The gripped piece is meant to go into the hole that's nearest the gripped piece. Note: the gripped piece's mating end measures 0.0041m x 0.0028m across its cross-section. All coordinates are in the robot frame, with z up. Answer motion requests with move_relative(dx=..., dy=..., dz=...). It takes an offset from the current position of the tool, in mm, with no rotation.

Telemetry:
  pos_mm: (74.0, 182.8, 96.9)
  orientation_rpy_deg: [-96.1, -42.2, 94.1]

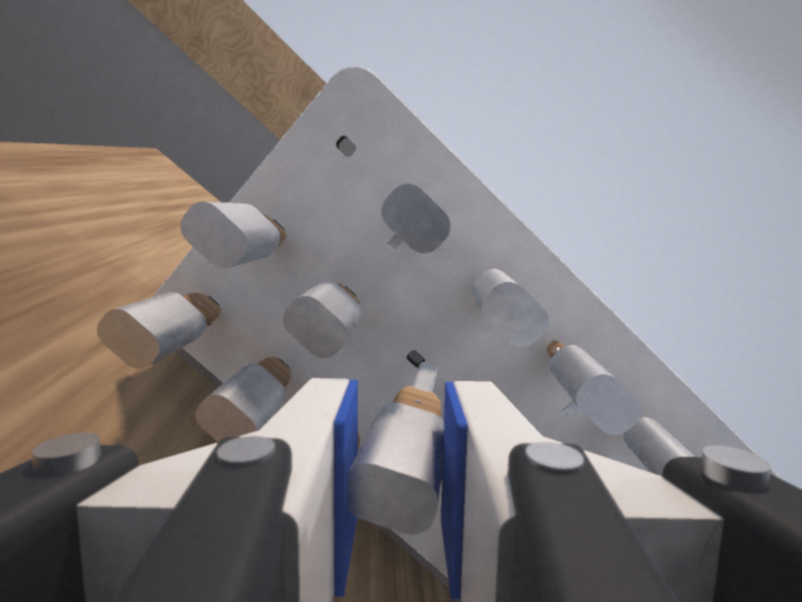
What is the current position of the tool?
(74.0, 182.8, 96.9)
